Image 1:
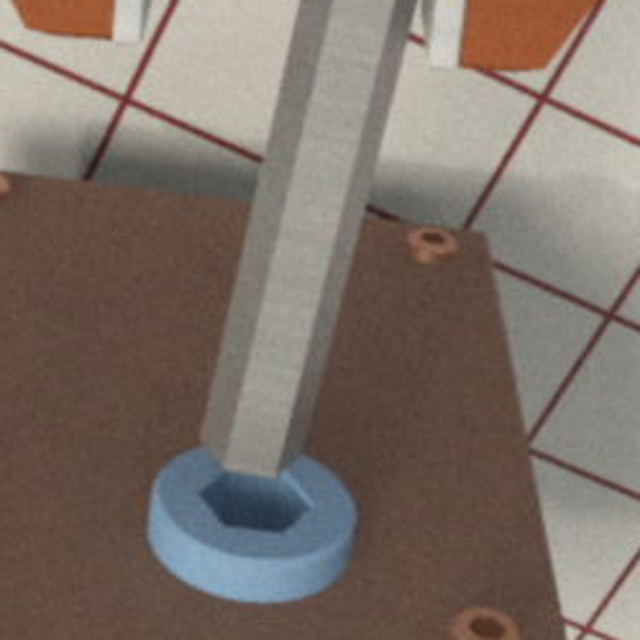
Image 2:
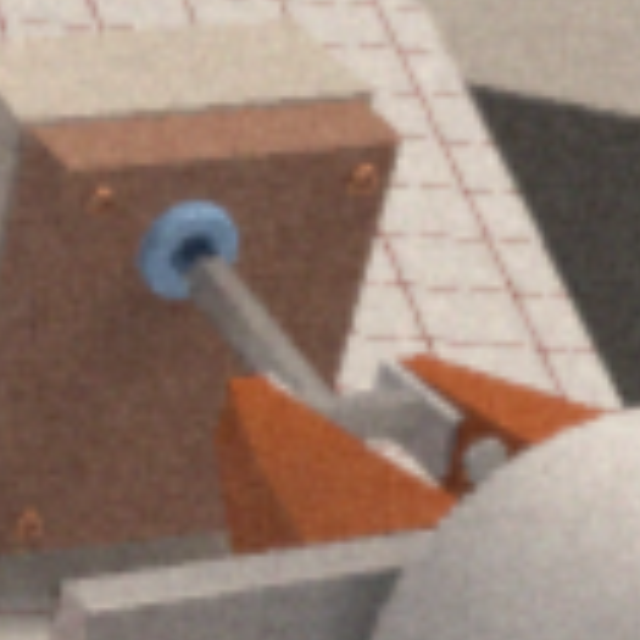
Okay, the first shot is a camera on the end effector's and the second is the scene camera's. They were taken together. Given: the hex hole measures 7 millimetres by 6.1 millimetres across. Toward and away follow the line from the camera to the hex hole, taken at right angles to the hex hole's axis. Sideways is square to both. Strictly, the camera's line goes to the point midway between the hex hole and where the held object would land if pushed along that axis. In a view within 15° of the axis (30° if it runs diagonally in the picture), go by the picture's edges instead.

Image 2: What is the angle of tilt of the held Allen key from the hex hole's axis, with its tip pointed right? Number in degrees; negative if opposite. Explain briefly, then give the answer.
Tip at [203, 274]
30 mm back along its center line: [301, 397]
If it were straight, that would be at [318, 391]
The difference has a component of 16.7 px left
At about 8.3 px/mm, that's 16.7 / 8.3 = 2.0 mm
Its rear end leans asin(2.0 / 30) = 4° that way, so its tip points right
Answer: 4
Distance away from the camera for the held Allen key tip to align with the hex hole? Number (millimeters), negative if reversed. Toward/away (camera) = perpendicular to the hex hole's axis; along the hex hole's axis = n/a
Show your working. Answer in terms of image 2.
Image 2: tip at [203, 274], hex hole at [193, 256]
Image 1: tip at [249, 453], hex hole at [255, 497]
Let g be the gap along the axis, d the offset away from image 2's camera, and s the offset to the right in image 2
s ≈ -0.7 mm
In image 2 it looks 2.6 mm out along the axis: 0.67 g + 0.74 d = 2.6
In image 1 it looks -0.8 mm across the axis (right is positive): -0.78 d - 0.62 s = -0.8
Solving: g = 2.1 mm, d = 1.6 mm
Answer: -1.6
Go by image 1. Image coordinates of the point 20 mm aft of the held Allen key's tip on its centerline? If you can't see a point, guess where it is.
[317, 169]
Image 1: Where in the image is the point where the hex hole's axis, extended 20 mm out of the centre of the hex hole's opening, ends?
[299, 215]
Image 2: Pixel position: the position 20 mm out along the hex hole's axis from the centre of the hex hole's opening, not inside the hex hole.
[268, 333]
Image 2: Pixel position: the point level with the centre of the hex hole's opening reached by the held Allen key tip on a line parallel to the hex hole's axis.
[196, 266]
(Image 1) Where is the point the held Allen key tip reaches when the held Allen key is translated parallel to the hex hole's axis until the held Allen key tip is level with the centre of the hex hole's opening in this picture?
[244, 481]
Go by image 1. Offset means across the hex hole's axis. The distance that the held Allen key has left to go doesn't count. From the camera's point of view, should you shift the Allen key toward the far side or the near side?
The near side
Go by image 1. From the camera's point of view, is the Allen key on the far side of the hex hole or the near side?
The far side
